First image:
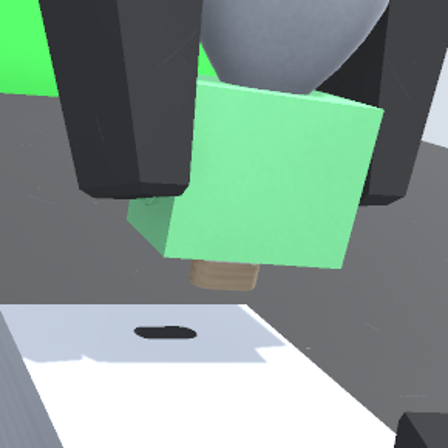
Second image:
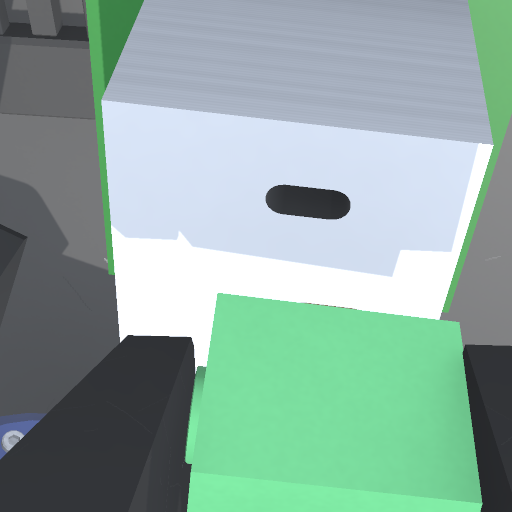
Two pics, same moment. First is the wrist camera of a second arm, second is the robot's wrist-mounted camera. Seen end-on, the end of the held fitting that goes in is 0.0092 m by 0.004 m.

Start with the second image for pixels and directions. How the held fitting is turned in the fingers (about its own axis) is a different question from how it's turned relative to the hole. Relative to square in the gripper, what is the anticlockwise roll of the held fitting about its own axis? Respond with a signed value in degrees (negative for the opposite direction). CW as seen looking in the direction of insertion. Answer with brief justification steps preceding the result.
Across its leading end, its midline runs from (287, 312) to (366, 322)
Square in the fingers, that would run from (287, 316) to (367, 318)
So it's rolled about 8° clockwise
Answer: -8
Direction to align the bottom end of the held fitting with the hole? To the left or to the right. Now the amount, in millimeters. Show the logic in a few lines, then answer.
Leading end at (327, 317), hole at (308, 202)
Gap along the axis ≈ 10.2 mm
Pushed straight in, it lands at (330, 252)
Its miss has a component of 26.1 px to the right
Scale that way ≈ 8.78 px/mm
Offset = 26.1 / 8.78 = 3.0 mm
Answer: Left, 3.0 mm
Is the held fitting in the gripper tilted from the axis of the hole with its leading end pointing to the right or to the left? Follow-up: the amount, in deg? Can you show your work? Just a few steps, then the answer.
Leading end at (327, 317)
20 mm back along its center line: (325, 480)
If it were straight, that would be at (318, 481)
The difference has a component of 6.6 px to the right
At about 11.07 px/mm, that's 6.6 / 11.07 = 0.6 mm
Its tail end leans asin(0.6 / 20) = 2° that way, so its leading end points to the left
Answer: Left, 2°
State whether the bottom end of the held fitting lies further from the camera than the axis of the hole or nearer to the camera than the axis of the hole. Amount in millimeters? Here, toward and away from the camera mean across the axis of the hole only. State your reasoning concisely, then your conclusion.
The second image: leading end at (327, 317), hole at (308, 202)
The first image: leading end at (221, 284), hole at (165, 332)
Let g be the gap along the axis, d the offset away from the second image's camera, and s the offset to the right in the second image
s ≈ 3.0 mm
In the second image it looks 12.2 mm out along the axis: 0.64 g + 0.77 d - 0.02 s = 12.2
In the first image it looks 7.4 mm out along the axis: 0.92 g - 0.34 d + 0.19 s = 7.4
Solving: g = 10.2 mm, d = 7.5 mm
Answer: Further, 7.5 mm
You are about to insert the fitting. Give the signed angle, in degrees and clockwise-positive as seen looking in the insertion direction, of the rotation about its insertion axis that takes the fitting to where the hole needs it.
-3°
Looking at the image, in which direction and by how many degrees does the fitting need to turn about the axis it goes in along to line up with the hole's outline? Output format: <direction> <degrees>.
counterclockwise 3
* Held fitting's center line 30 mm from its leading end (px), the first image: (272, 47)
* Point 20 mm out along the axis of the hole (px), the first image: (188, 196)
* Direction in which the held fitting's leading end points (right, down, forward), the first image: [-0.15, 0.92, 0.35]
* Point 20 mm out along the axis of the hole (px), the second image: (295, 339)
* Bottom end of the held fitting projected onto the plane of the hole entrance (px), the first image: (207, 354)
